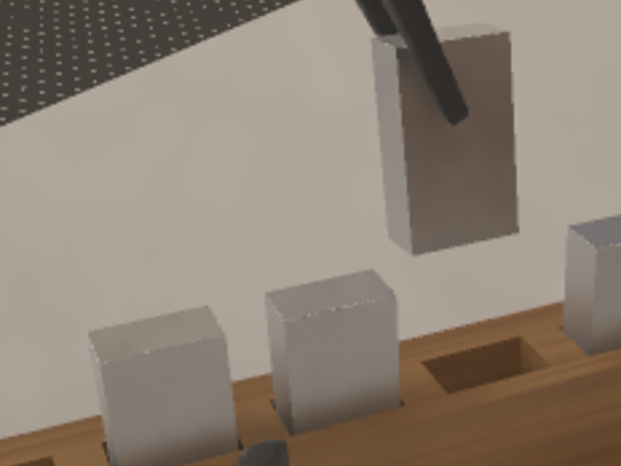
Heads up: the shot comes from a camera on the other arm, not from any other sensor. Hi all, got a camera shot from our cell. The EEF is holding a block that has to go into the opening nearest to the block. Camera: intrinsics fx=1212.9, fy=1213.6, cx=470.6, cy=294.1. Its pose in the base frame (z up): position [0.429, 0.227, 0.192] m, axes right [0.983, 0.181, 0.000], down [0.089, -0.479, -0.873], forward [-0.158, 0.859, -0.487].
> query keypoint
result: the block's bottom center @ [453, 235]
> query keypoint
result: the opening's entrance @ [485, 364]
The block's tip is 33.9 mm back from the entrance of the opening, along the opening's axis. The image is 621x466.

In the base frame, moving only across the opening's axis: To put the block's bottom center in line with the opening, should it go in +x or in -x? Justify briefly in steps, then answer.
Move right ≈ 6.7 mm, along [0.98, 0.18, 0.00]
Move away from the camera ≈ 6.3 mm, along [-0.18, 0.98, 0.00]
x: 6.7 × 0.98 + 6.3 × -0.18 = 5.4 mm
Final answer: +x

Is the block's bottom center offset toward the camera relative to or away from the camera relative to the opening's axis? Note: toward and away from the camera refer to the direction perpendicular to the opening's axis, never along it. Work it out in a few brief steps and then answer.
Bottom at [453, 235], opening at [485, 364]
Gap along the axis ≈ 33.9 mm
Pushed straight in, it lands at [454, 380]
Its miss has a component of 15.9 px toward the camera
Scale that way ≈ 2.55 px/mm
Offset = 15.9 / 2.55 = 6.2 mm
Final answer: Toward

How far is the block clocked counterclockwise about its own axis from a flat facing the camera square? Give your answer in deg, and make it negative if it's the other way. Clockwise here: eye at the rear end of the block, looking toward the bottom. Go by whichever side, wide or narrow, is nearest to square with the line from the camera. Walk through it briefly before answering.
Across its bottom, its midline runs from [400, 247] to [504, 225]
Square to the camera, that would run from [395, 239] to [511, 232]
So it's rolled about 24° counterclockwise
Final answer: 24

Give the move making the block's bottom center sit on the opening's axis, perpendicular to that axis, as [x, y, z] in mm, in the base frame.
[5.4, 7.4, 0.0]

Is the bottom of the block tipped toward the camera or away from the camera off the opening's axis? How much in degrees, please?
Toward, 7 degrees

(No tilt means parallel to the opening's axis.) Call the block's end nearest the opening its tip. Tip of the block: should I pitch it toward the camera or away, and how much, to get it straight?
Away, 7°

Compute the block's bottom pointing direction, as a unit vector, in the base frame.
[0.08, -0.11, -0.99]

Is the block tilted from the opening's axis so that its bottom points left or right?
Right

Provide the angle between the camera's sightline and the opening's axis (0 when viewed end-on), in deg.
58 degrees

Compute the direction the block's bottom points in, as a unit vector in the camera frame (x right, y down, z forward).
[0.06, 0.92, 0.38]

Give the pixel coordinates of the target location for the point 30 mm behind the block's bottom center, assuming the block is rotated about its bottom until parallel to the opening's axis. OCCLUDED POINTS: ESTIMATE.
[452, 90]

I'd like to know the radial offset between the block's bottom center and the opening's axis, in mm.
9.1 mm
